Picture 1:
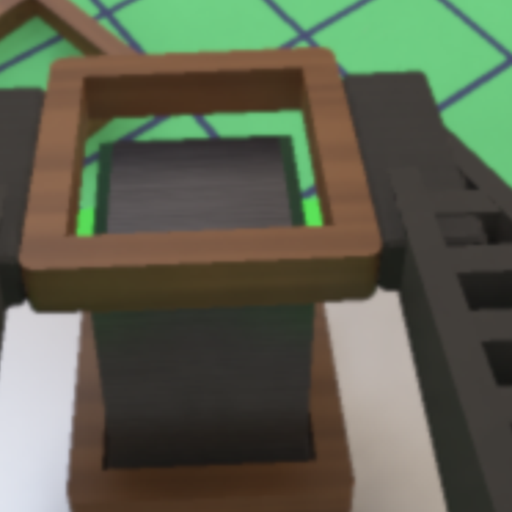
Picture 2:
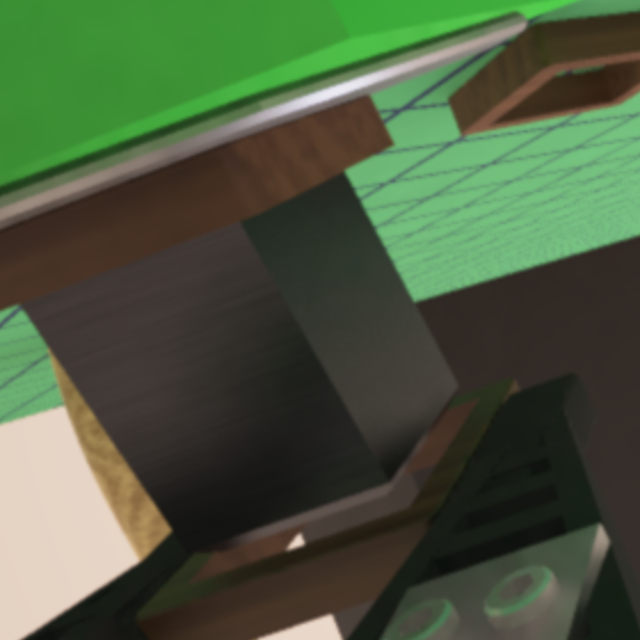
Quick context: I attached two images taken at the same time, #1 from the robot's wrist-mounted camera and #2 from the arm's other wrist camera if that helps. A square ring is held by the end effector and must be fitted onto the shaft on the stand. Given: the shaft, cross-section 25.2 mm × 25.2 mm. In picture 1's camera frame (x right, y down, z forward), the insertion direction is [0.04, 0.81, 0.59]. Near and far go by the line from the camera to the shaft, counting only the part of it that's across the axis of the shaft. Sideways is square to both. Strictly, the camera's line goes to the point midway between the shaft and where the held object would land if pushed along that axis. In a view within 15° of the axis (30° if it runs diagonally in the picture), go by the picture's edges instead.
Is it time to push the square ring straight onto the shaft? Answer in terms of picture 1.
Yes. It's lined up and straight, so guide it straight on.
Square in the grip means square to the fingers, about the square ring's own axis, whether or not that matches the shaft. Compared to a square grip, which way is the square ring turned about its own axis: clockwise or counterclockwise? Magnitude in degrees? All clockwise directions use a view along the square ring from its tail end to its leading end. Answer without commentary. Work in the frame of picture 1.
0°
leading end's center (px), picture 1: (197, 188)
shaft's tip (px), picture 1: (198, 195)
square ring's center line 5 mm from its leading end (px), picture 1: (196, 156)
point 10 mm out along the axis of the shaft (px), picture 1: (195, 130)
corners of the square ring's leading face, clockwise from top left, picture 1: (57, 100), (330, 89), (379, 302), (26, 317)
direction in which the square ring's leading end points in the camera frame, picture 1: [0.04, 0.81, 0.59]
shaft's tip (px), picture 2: (343, 475)
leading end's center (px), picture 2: (347, 482)
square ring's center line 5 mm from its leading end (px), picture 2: (366, 514)
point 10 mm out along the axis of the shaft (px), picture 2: (381, 539)
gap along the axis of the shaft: 1.0 mm
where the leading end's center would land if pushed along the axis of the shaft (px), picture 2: (343, 475)
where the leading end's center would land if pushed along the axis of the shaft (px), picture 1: (198, 195)
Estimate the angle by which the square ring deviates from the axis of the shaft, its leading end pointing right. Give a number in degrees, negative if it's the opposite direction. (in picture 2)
0
